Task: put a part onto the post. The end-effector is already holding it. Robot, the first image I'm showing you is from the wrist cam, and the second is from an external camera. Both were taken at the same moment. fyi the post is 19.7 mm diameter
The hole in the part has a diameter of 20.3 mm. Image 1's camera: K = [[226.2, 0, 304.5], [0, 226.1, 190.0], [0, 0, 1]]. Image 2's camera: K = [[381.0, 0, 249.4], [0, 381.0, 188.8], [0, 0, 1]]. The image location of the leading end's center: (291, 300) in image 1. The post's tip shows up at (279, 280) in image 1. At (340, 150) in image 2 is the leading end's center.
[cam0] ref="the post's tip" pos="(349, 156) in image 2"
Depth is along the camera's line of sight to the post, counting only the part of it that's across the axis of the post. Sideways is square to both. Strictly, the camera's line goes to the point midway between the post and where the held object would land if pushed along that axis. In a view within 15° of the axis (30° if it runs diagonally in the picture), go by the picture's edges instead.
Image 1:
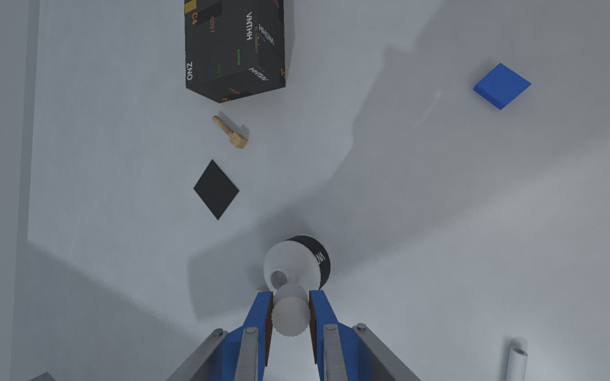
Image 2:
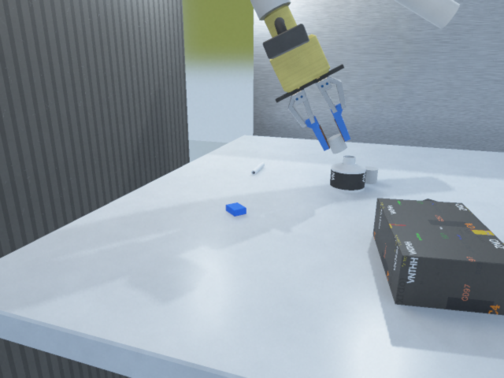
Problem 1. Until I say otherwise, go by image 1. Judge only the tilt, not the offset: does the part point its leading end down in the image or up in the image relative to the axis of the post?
up
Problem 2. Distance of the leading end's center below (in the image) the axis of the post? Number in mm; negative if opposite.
17.1
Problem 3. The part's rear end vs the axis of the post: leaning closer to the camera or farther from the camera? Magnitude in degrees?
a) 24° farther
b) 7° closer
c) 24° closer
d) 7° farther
c
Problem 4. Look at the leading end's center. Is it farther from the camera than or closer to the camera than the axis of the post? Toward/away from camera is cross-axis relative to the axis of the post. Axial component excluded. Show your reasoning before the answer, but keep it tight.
Image 1: leading end at (291, 300), post at (279, 280)
Image 2: leading end at (340, 150), post at (349, 156)
Let g be the gap along the axis, d the offset away from image 1's camera, and s the offset downward in image 1
s ≈ 17.1 mm
In image 1 it looks -0.4 mm out along the axis: 0.61 g + 0.79 d - 0.06 s = -0.4
In image 2 it looks 9.8 mm out along the axis: 0.97 g + 0.16 d + 0.16 s = 9.8
Solving: g = 8.2 mm, d = -5.5 mm
Final answer: closer
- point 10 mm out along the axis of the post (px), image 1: (272, 285)
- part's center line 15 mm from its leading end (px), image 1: (291, 309)
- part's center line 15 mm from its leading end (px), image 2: (336, 142)
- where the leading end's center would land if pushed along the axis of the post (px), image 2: (339, 155)
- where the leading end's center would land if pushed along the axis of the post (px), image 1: (296, 295)
